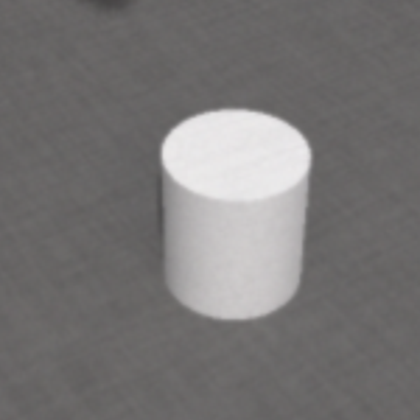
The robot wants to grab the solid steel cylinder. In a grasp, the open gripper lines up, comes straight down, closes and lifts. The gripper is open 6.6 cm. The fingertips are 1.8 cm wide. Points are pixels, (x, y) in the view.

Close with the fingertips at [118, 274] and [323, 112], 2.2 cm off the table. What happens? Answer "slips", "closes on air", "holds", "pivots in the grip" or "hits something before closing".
holds
